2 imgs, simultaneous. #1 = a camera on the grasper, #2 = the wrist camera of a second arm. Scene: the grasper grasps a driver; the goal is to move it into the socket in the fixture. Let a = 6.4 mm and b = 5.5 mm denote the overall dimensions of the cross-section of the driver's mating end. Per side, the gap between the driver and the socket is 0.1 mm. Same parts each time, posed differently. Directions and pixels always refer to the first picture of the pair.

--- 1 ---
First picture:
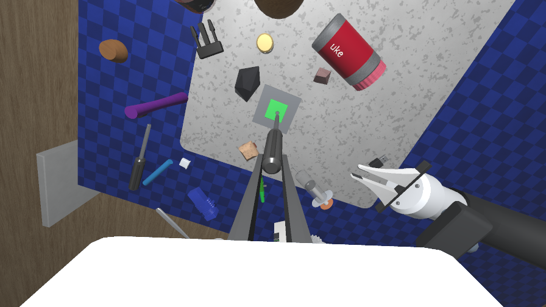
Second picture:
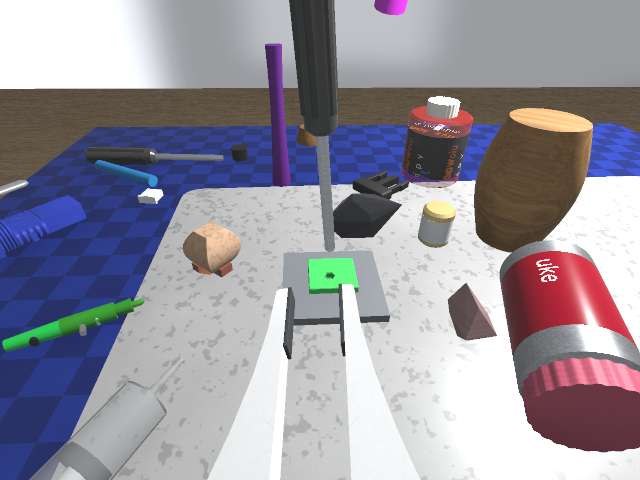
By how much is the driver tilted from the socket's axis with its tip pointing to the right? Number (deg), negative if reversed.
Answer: 2

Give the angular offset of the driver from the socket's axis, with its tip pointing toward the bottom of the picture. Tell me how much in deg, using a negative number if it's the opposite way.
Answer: -4

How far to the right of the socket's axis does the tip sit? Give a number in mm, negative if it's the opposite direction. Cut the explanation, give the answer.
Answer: 0

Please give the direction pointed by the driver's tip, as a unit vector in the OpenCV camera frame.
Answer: [0.07, -0.44, 0.89]

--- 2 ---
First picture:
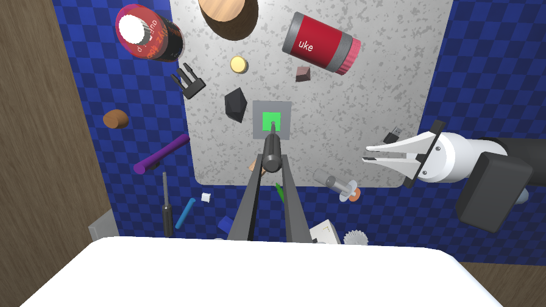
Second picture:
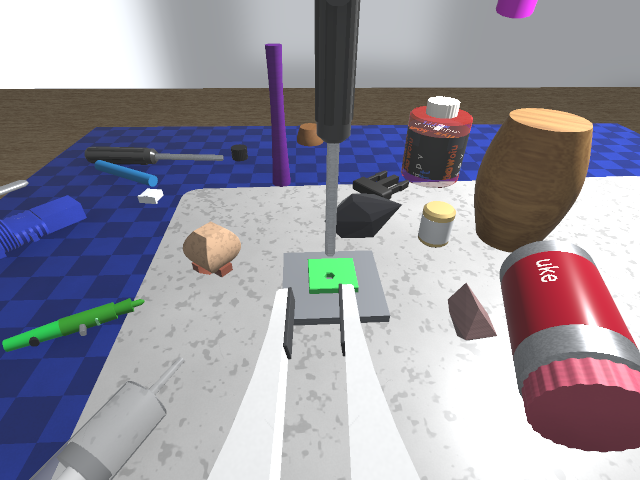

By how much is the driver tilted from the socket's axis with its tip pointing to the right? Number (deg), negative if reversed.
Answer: 0

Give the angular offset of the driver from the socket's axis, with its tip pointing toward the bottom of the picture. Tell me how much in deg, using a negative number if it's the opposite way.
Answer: 0

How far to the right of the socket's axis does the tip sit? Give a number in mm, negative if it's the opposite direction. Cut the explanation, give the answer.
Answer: 0

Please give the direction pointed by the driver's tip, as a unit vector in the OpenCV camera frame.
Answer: [0.02, -0.34, 0.94]

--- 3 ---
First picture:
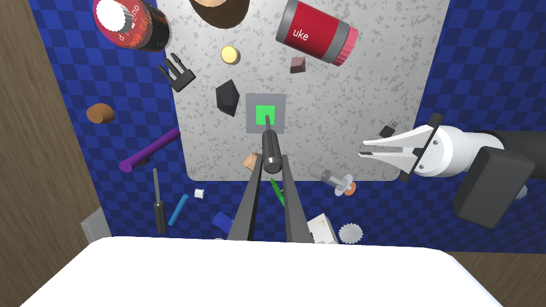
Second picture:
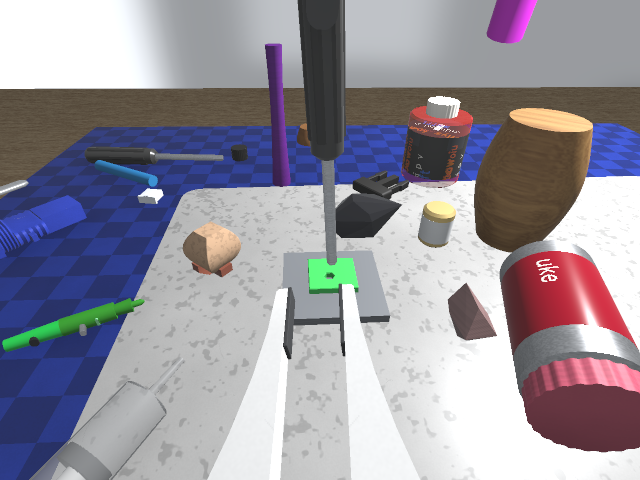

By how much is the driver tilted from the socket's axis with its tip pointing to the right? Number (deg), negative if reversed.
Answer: -2

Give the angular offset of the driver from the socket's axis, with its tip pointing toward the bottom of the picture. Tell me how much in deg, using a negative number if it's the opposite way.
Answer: -4

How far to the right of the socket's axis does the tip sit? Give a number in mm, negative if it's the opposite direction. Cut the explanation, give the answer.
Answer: 0

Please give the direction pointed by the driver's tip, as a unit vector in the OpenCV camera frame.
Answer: [-0.05, -0.43, 0.90]
